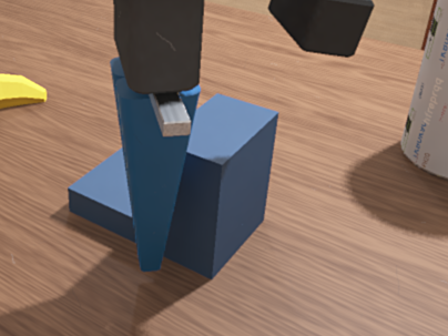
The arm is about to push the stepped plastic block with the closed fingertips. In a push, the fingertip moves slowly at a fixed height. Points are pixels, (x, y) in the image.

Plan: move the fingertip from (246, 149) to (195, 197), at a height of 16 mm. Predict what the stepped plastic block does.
It slides along with almost no turn.
